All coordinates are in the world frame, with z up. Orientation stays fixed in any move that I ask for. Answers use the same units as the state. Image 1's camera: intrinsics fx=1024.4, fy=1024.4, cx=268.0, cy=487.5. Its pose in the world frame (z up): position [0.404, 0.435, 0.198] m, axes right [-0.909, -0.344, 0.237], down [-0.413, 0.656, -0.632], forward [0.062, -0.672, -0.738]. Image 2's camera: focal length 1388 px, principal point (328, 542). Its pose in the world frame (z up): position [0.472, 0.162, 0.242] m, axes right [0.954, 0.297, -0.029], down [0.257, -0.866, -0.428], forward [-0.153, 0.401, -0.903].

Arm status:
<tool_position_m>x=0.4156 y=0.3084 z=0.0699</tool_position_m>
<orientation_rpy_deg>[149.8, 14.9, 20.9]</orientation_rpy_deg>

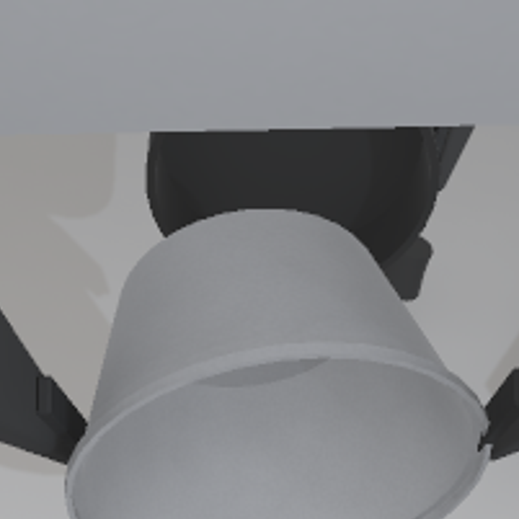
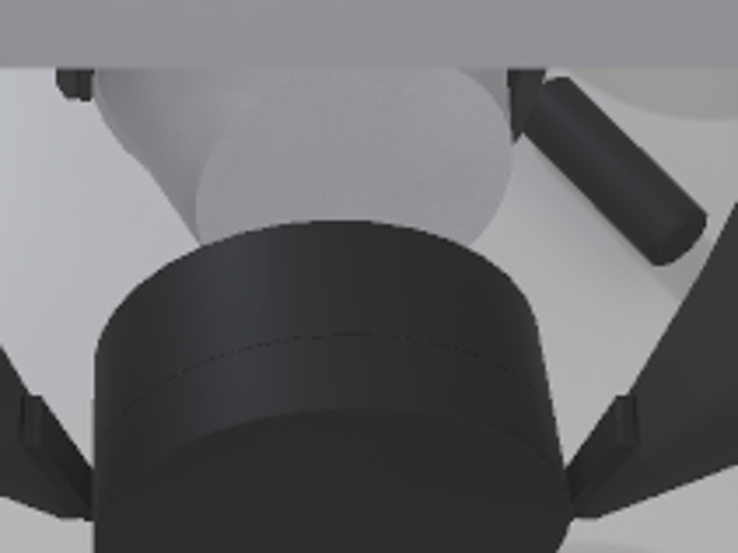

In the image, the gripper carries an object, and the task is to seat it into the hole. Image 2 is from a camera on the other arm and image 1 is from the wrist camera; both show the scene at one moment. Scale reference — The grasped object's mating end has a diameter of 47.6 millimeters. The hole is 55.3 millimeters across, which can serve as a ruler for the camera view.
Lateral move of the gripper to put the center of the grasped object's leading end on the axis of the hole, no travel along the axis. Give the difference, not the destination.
x=-0.0075 y=-0.0028 z=0.0023
